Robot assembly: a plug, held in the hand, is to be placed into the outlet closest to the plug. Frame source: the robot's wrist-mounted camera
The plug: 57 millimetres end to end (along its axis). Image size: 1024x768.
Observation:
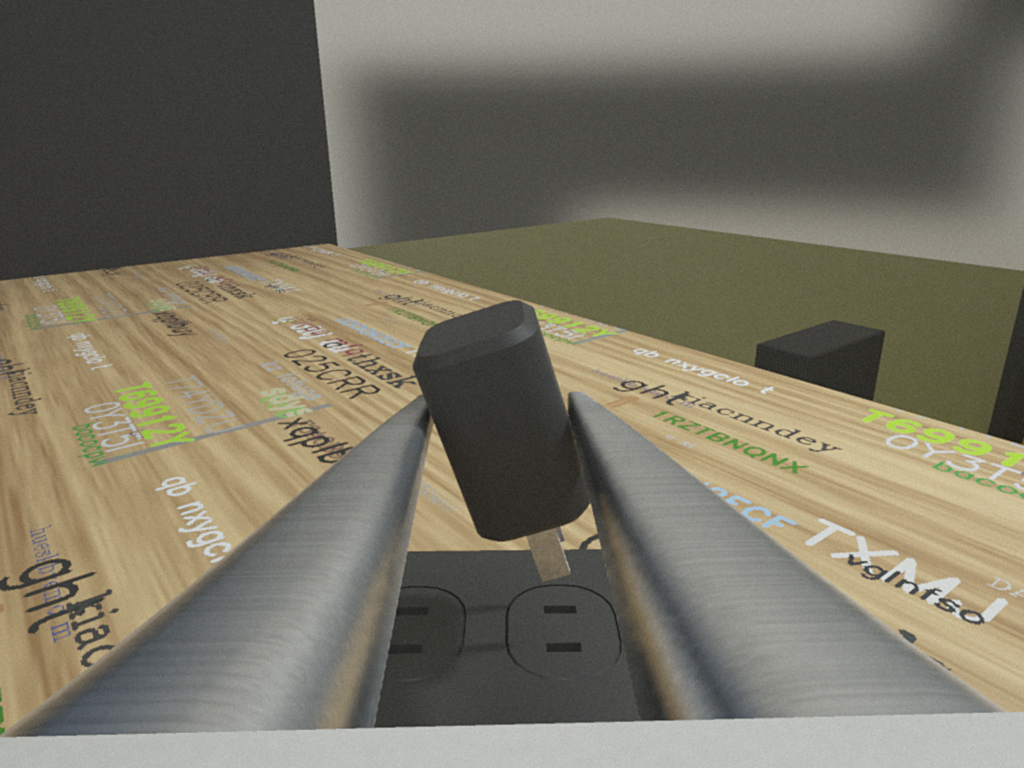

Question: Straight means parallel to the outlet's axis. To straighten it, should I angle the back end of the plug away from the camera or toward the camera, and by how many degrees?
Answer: Away from the camera, 2 degrees
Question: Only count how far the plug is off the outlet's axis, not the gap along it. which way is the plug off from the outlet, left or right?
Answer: left
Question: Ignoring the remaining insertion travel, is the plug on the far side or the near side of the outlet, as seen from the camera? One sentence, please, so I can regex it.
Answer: It is on the far side.
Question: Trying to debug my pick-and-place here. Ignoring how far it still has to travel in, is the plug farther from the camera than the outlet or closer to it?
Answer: Farther
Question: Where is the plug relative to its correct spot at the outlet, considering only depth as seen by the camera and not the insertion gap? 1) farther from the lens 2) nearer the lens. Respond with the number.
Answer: 1
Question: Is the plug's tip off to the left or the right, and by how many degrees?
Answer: The right, 17°
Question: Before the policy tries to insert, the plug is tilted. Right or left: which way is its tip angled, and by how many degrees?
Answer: Right, 17 degrees
